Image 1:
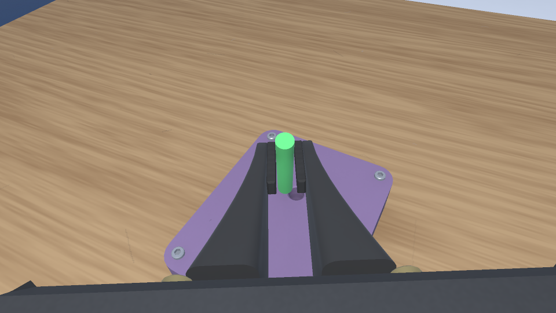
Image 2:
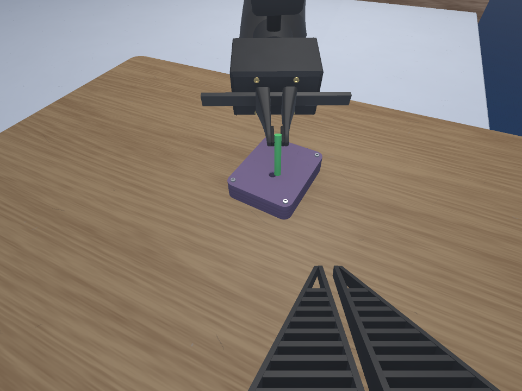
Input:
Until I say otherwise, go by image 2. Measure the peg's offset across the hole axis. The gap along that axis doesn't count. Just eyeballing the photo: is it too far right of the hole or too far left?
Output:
It's too far right.
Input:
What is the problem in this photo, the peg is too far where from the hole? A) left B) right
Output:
B
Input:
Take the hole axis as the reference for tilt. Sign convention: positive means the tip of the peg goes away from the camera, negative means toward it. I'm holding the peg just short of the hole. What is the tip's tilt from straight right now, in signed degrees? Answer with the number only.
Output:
-15
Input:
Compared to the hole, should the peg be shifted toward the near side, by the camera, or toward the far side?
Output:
Toward the far side, 1 mm.
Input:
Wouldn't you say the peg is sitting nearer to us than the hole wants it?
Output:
Yes
